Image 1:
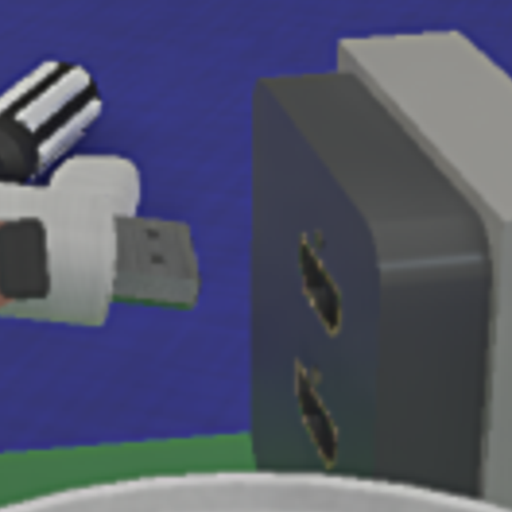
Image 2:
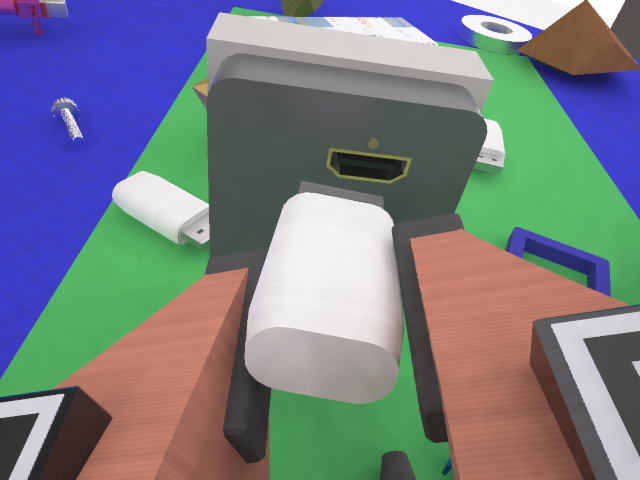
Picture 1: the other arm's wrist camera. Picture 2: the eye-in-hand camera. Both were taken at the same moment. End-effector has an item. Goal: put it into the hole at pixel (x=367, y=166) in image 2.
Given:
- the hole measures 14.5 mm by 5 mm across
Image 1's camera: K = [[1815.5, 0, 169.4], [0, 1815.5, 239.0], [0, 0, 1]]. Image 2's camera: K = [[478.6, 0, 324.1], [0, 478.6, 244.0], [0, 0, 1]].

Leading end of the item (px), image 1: (191, 270)
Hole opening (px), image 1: (319, 288)
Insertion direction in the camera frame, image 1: [0.98, -0.09, 0.17]
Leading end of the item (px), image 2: (339, 199)
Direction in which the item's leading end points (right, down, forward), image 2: [0.08, -0.52, 0.85]
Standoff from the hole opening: 12.2 mm
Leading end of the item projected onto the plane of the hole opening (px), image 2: (338, 160)
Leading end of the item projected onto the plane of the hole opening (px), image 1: (305, 260)
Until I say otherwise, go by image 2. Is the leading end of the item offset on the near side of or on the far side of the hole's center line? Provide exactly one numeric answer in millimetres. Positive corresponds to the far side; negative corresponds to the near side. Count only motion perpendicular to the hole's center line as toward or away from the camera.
-2.0
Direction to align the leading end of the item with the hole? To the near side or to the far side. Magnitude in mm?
Far side, 2.0 mm
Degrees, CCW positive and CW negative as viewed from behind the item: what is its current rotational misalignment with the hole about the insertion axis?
-2°
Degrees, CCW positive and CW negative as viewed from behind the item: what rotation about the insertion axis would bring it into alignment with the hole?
2°
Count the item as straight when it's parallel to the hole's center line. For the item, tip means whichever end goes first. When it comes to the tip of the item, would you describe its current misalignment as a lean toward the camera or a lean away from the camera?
Away
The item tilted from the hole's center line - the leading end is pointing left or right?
Right
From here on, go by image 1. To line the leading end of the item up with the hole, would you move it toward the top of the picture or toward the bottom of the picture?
Down
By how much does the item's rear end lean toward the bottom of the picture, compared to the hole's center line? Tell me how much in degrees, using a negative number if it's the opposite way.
-12
